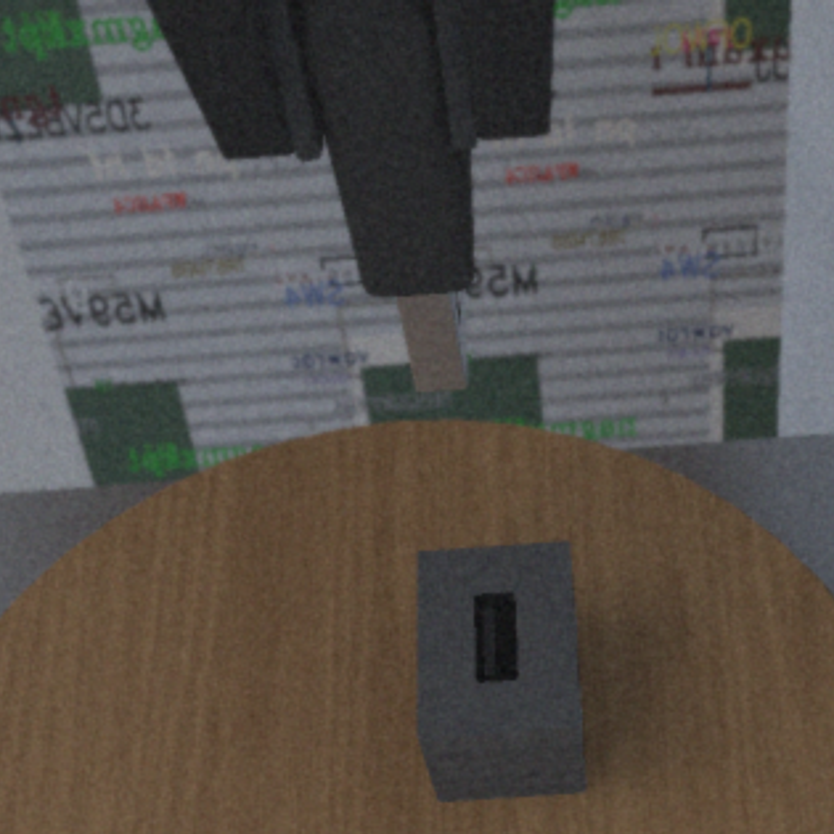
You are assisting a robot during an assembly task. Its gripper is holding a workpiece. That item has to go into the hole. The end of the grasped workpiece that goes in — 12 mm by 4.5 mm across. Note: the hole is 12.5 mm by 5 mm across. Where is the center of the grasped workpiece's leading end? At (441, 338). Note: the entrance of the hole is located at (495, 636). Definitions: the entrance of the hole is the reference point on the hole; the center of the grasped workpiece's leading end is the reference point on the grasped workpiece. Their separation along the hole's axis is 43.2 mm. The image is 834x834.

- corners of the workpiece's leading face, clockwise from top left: (415, 287), (465, 283), (468, 391), (416, 394)
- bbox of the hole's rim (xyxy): [473, 591, 518, 682]
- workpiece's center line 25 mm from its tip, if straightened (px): (387, 51)
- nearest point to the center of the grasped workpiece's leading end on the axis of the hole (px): (441, 347)
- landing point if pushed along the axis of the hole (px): (495, 629)

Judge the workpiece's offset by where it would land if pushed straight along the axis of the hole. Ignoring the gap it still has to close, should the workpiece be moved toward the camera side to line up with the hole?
Yes

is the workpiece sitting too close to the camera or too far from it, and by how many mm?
too far from the camera, 1.0 mm

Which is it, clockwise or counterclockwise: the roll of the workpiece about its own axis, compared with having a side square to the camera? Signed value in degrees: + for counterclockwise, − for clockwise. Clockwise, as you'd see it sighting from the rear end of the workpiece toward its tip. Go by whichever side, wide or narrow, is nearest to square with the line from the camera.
-7.6

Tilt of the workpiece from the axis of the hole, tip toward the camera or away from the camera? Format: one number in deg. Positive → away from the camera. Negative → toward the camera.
2.1
